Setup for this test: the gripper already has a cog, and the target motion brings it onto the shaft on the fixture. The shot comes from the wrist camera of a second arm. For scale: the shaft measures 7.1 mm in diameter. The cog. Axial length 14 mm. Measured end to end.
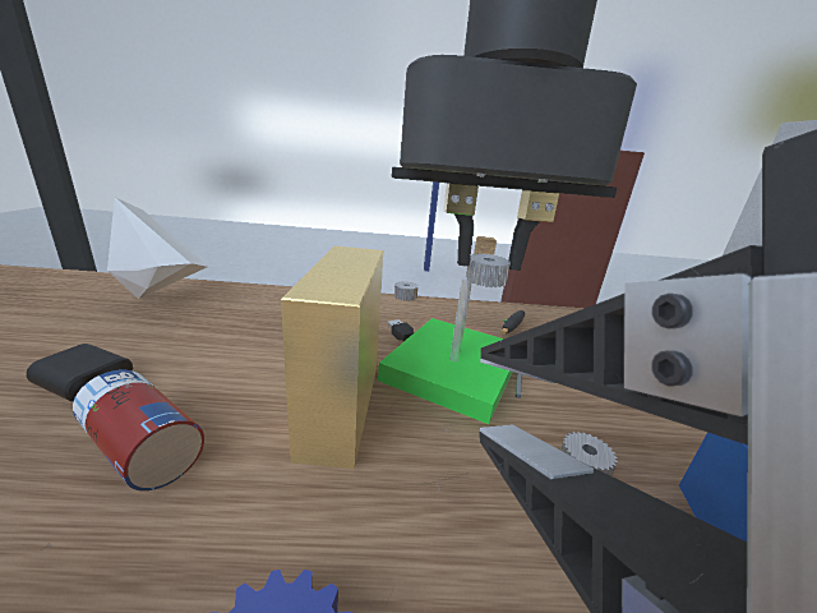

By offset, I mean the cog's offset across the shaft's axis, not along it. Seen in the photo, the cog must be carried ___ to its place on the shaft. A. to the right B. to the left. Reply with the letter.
B
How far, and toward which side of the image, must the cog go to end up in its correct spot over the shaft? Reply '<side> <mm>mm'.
left 12mm
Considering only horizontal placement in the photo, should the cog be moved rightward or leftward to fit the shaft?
It should be moved leftward.
